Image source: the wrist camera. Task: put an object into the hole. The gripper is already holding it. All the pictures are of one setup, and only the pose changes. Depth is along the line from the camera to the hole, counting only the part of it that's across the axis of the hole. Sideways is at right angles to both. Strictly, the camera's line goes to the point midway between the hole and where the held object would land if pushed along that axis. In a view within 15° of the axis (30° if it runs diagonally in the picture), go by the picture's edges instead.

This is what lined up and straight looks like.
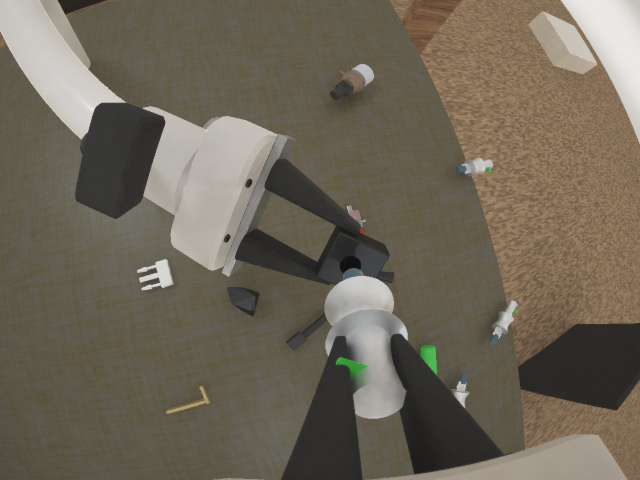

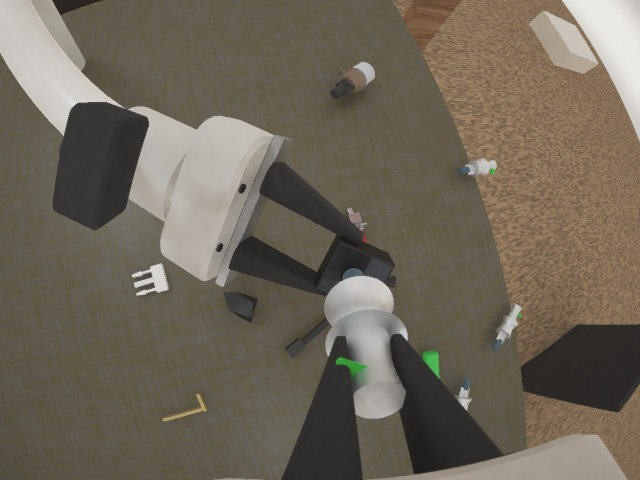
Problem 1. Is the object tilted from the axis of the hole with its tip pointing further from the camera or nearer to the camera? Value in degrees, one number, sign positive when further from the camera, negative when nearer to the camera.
0

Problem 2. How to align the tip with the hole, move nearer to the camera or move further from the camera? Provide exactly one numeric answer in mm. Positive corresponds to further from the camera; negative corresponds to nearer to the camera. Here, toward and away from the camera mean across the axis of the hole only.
0.1

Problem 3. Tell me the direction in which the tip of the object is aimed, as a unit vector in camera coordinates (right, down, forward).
[-0.01, -0.35, 0.94]

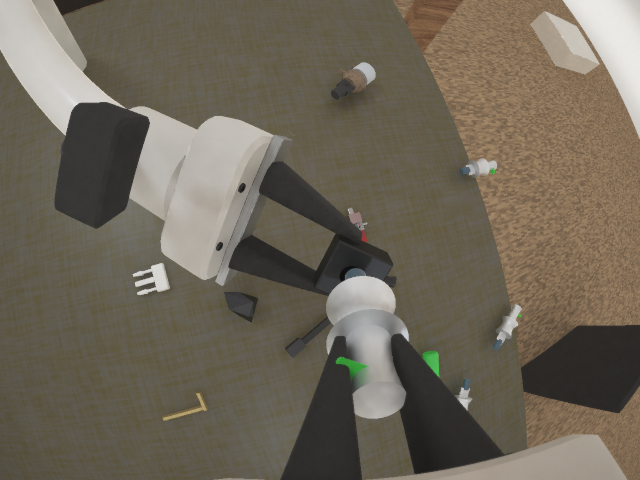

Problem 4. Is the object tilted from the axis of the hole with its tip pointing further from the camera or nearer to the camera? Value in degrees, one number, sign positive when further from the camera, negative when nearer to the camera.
0

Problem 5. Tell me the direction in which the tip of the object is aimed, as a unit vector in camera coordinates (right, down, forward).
[0.01, -0.35, 0.94]

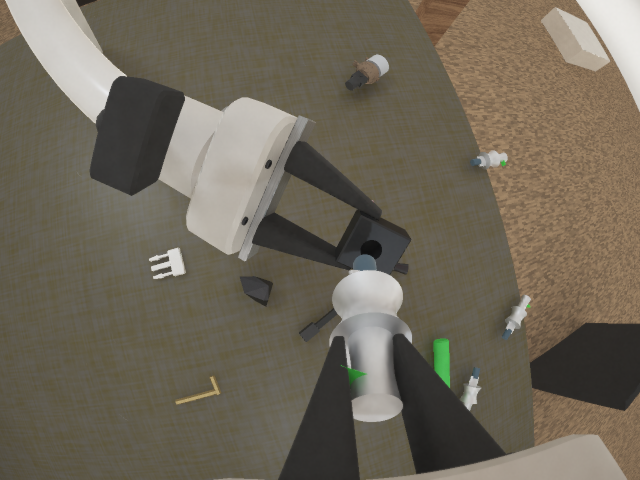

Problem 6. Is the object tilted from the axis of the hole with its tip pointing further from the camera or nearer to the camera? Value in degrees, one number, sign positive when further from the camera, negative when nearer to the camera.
-6

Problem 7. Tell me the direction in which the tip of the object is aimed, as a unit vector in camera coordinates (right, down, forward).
[0.07, -0.48, 0.88]

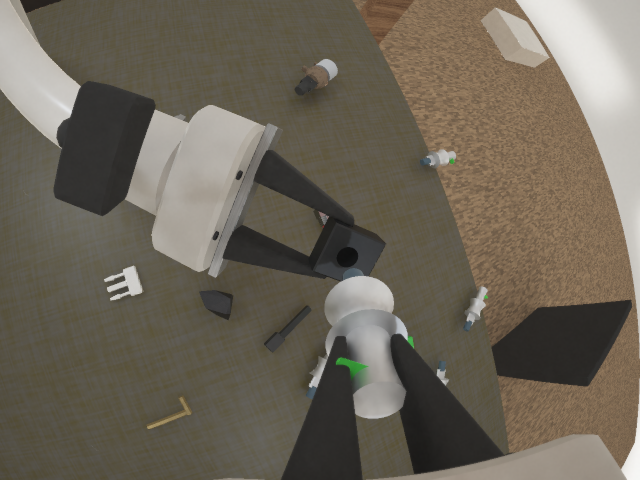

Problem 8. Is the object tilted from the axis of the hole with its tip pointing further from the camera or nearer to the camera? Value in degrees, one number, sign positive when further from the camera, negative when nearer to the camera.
4

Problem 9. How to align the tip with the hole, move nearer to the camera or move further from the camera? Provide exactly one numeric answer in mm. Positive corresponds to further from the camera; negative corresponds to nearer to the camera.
-5.3

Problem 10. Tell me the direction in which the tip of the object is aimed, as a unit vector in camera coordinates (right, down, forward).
[-0.01, -0.35, 0.94]

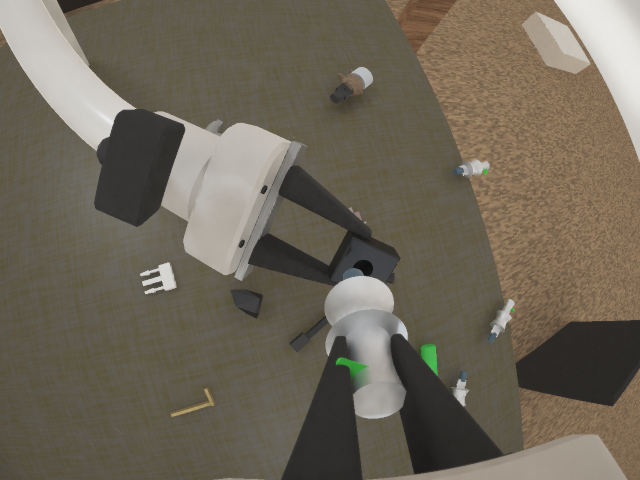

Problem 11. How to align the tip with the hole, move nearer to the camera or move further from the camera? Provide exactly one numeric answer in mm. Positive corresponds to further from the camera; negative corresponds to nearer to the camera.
6.5

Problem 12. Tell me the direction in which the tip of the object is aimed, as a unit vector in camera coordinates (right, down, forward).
[-0.01, -0.35, 0.94]

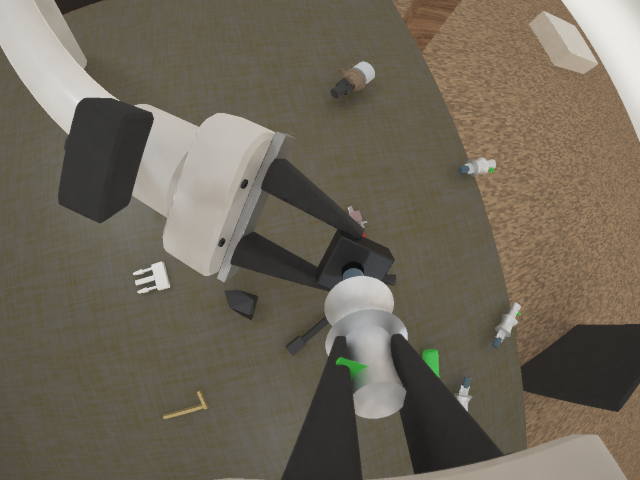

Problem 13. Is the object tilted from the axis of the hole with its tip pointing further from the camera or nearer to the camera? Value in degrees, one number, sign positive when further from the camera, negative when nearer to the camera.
0

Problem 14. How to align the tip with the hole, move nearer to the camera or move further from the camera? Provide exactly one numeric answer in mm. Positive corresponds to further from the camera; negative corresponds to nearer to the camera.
-1.5

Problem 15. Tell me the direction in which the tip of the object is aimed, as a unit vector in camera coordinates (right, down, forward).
[-0.01, -0.35, 0.94]

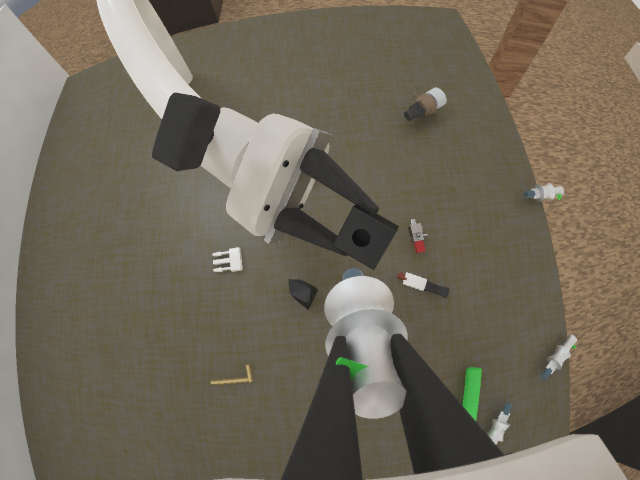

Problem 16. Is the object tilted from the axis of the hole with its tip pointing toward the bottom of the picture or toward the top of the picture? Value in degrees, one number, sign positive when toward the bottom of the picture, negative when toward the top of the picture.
-6

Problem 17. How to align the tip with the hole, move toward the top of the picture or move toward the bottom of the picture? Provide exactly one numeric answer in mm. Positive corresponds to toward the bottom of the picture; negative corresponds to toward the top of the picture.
-10.0

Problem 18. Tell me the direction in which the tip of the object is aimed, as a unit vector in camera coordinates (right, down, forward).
[-0.01, -0.35, 0.94]
